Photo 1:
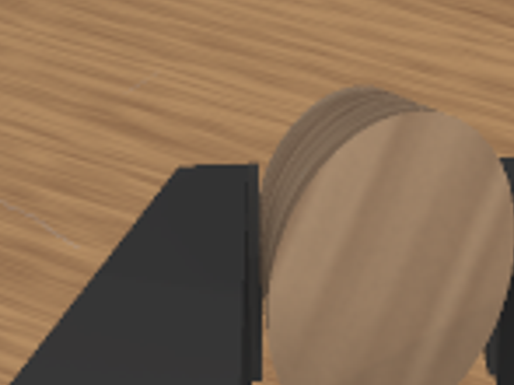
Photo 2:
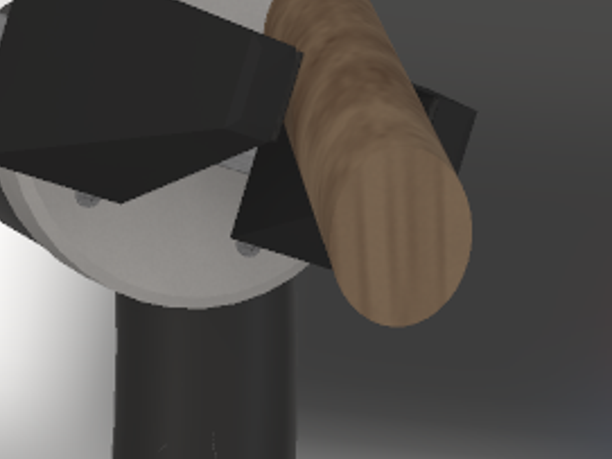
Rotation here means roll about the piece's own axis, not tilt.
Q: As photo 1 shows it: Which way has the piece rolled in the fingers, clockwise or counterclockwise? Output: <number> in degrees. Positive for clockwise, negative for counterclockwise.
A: 27

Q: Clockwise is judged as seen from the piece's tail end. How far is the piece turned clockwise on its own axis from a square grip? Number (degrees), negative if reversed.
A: 27

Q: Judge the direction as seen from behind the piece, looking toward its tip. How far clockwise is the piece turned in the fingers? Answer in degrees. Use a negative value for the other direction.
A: 27

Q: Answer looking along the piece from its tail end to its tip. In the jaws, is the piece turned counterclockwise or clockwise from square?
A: Clockwise

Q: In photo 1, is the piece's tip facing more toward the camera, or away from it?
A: Away

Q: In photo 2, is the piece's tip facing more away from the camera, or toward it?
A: Toward
